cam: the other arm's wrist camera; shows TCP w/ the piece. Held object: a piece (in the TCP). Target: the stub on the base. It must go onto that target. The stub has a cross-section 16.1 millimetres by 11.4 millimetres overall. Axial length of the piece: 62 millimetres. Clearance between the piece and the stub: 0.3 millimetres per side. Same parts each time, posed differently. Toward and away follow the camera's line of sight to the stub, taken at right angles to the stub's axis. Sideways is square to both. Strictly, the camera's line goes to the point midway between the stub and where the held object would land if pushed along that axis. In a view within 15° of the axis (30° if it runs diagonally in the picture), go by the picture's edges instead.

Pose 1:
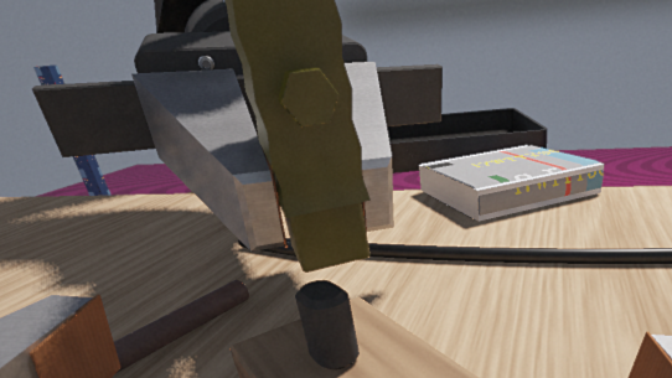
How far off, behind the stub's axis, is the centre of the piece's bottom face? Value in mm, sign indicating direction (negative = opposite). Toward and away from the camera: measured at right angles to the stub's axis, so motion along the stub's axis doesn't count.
-1.5
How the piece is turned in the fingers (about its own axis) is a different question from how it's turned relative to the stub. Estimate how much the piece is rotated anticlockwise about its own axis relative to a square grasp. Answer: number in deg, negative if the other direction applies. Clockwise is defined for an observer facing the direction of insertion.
0
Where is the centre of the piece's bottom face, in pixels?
(329, 250)
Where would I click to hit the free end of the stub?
(320, 289)

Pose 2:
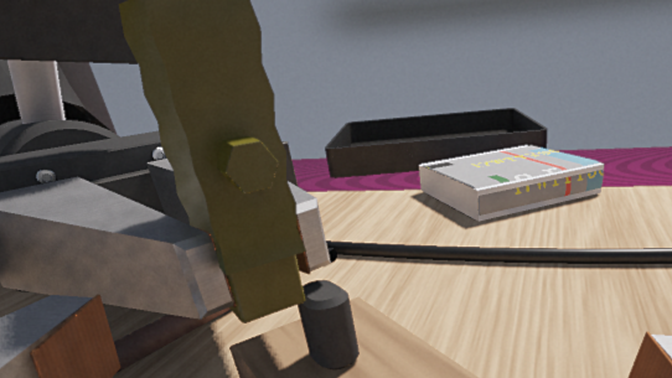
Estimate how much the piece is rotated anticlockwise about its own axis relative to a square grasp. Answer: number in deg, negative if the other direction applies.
-11
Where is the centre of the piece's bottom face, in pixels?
(260, 297)
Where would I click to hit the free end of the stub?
(320, 289)

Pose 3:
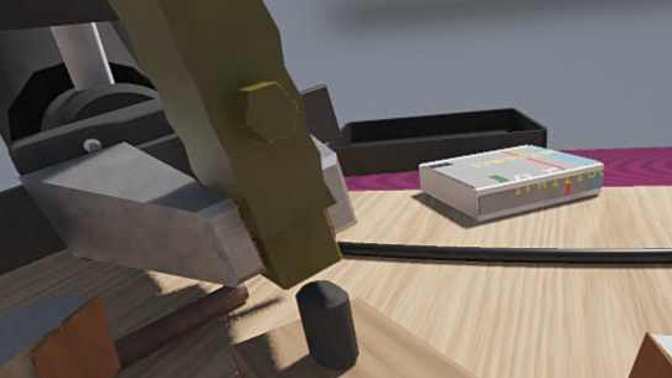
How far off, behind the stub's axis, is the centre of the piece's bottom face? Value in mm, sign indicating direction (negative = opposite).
-2.0
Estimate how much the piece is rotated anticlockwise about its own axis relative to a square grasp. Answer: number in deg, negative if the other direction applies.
0
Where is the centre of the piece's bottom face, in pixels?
(295, 263)
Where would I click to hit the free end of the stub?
(320, 289)

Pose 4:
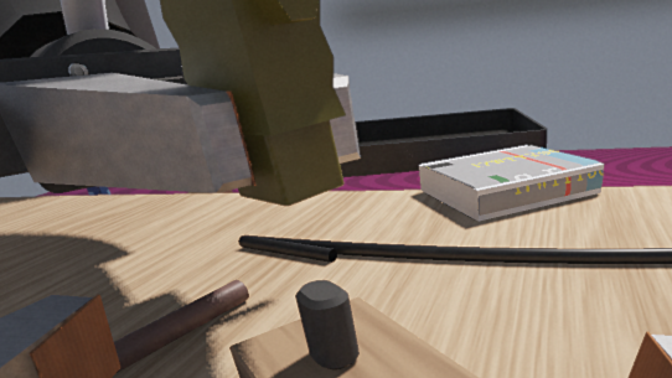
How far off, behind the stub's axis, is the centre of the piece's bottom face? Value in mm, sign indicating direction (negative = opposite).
-0.7
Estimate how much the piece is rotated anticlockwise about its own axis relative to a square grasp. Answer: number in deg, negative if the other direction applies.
5
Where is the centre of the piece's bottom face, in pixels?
(291, 190)
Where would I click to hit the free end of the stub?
(320, 289)

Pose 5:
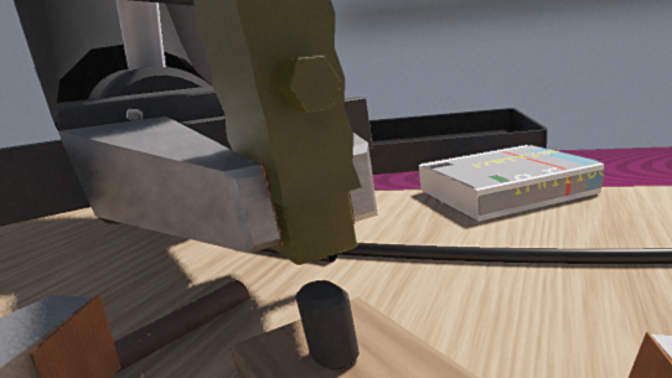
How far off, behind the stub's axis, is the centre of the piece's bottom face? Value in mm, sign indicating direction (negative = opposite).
0.0
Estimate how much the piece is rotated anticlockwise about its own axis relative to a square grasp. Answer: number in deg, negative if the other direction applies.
0
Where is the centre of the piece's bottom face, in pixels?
(310, 245)
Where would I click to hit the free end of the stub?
(320, 289)

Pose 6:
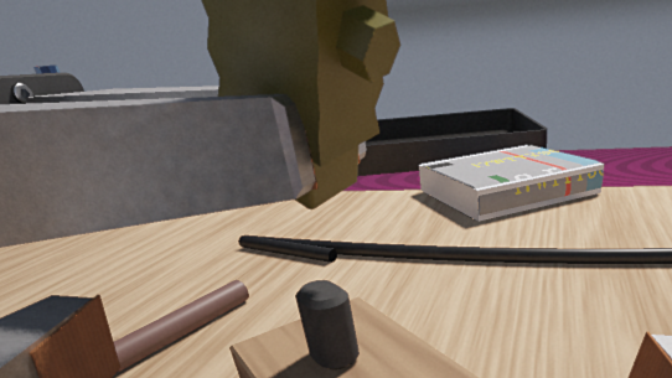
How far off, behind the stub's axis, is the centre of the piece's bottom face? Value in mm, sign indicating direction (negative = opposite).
2.7
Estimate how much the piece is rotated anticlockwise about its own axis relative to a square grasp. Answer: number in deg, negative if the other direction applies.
-19
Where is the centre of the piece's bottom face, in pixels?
(302, 174)
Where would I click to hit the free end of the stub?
(320, 289)

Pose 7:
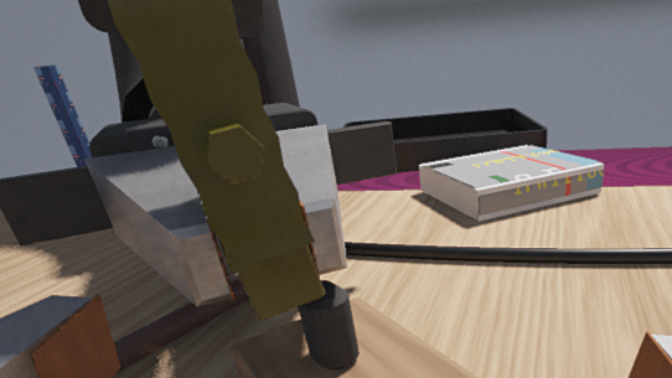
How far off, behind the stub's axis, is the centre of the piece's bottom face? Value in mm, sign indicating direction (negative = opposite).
-3.0
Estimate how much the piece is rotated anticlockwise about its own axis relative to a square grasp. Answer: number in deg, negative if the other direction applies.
1
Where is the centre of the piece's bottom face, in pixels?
(284, 292)
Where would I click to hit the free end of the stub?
(320, 289)

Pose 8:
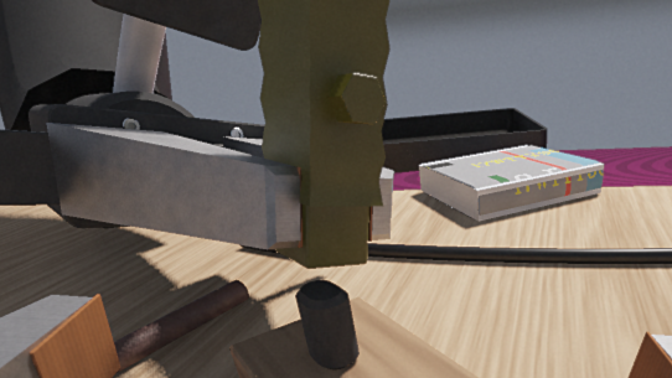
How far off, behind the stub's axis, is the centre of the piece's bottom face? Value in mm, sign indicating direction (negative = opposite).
0.4
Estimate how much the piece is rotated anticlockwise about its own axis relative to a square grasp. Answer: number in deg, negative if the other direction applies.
-7
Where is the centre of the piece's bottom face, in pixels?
(320, 257)
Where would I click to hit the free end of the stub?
(320, 289)
